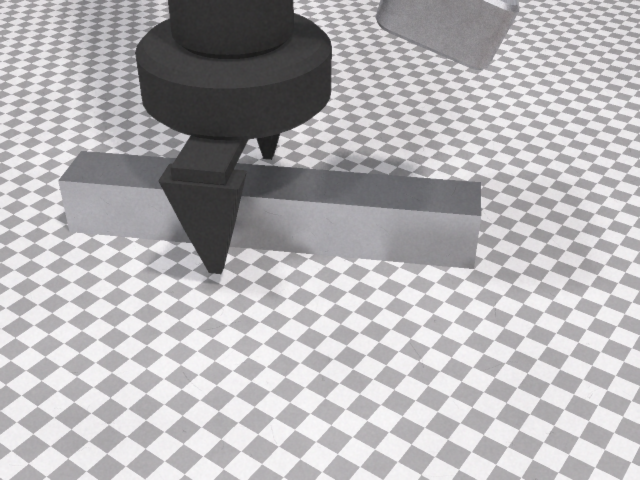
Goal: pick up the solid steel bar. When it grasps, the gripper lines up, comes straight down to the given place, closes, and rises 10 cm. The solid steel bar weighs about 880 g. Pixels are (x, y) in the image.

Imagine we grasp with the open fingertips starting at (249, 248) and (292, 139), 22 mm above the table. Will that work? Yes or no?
Yes
